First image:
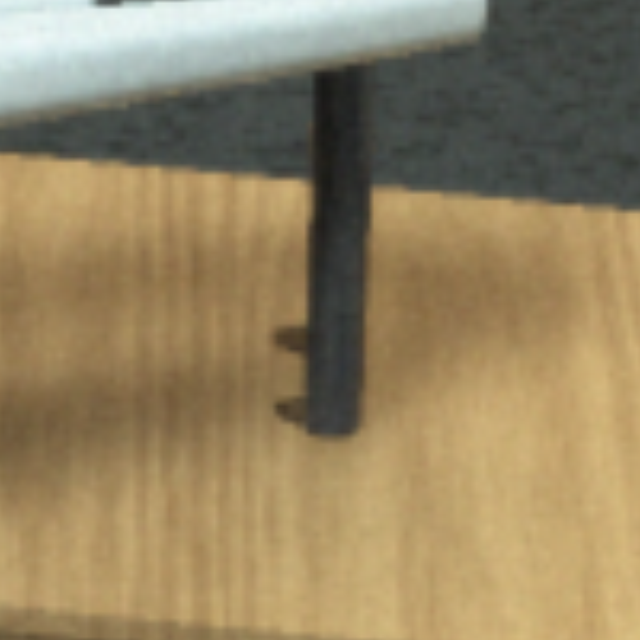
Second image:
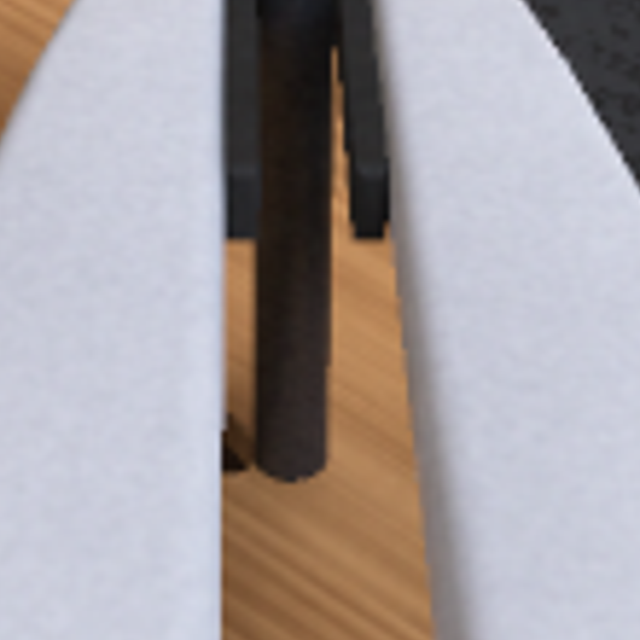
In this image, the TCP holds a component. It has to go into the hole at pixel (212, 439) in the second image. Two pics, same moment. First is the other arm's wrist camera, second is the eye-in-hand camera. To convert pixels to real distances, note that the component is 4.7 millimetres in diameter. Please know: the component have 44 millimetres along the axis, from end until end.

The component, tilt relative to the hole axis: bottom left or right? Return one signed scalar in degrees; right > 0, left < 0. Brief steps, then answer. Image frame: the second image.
Bottom at (290, 459)
30 mm back along its center line: (295, 36)
If it were straight, that would be at (426, 56)
The difference has a component of 131.3 px left
At about 17.46 px/mm, that's 131.3 / 17.46 = 7.5 mm
Its rear end leans asin(7.5 / 30) = 14° that way, so its bottom points right
=> +14
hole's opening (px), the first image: (309, 410)
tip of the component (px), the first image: (331, 432)
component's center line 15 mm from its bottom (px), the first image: (338, 240)
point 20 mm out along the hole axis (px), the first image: (349, 174)
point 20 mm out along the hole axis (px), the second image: (297, 178)
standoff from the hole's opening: 0.7 mm
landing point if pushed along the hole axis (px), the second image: (287, 467)
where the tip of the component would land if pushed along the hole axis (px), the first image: (330, 439)
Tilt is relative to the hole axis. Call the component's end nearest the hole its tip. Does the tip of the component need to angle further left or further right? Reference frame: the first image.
Further left
